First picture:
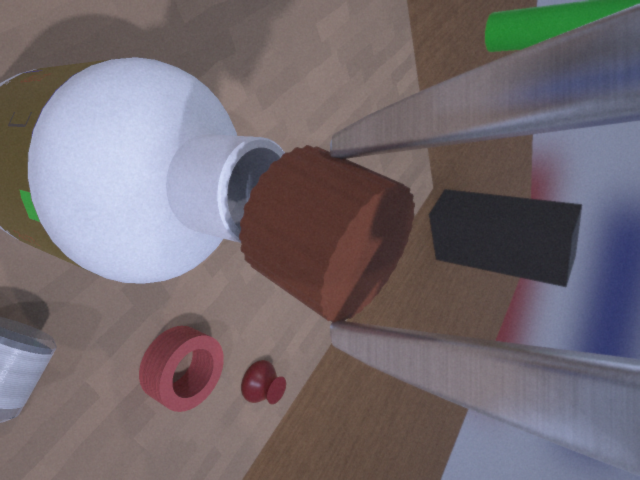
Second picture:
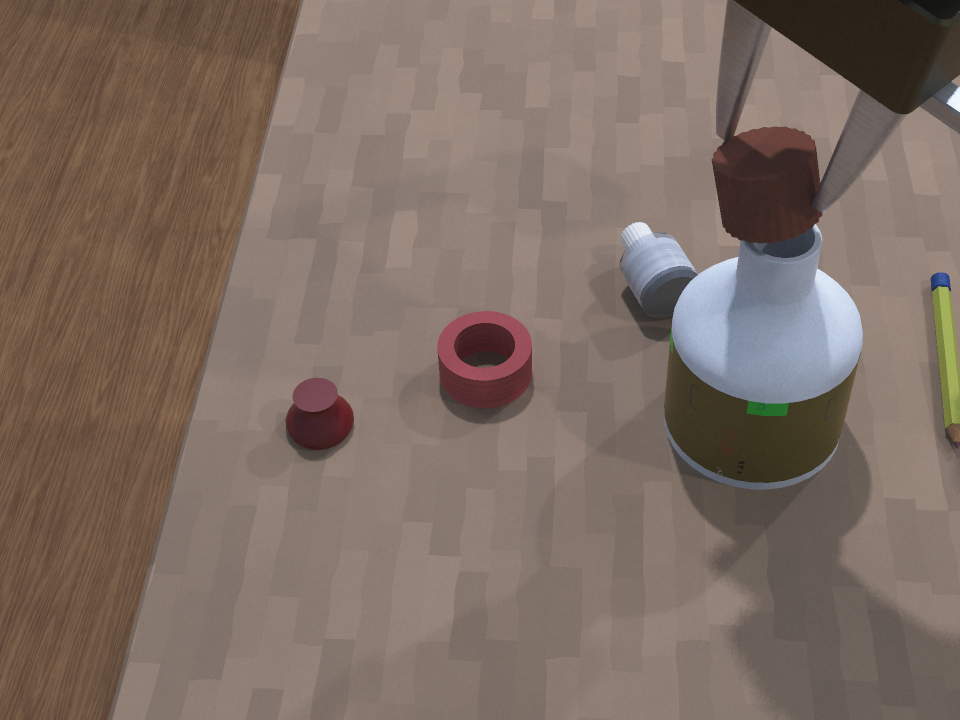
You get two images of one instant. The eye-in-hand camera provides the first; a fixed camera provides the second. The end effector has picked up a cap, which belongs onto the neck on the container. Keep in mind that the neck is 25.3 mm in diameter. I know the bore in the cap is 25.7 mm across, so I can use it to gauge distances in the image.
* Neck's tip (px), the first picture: (260, 192)
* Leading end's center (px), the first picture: (292, 211)
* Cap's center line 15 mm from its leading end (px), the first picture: (342, 240)
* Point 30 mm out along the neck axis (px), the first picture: (372, 209)
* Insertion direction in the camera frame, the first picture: [-0.80, -0.17, 0.57]
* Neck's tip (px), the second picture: (781, 235)
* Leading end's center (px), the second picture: (772, 214)
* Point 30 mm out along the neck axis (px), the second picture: (794, 162)
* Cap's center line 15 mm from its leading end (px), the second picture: (766, 174)
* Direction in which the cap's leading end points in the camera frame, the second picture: [0.24, 0.77, 0.59]
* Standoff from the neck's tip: 8.2 mm
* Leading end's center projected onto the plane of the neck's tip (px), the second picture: (769, 234)
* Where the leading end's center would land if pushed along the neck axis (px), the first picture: (266, 206)
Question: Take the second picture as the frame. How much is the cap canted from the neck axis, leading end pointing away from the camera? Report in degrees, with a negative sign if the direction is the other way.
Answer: -7.4
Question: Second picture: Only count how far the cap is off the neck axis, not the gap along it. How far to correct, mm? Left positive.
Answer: -4.0 mm
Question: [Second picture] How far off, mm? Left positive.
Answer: 4.0 mm
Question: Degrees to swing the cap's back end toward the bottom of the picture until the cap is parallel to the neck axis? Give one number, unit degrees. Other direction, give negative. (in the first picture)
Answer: -15.7
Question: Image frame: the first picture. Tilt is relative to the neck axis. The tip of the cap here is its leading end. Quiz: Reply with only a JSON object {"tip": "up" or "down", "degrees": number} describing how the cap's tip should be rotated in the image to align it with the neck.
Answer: {"tip": "down", "degrees": 15.7}
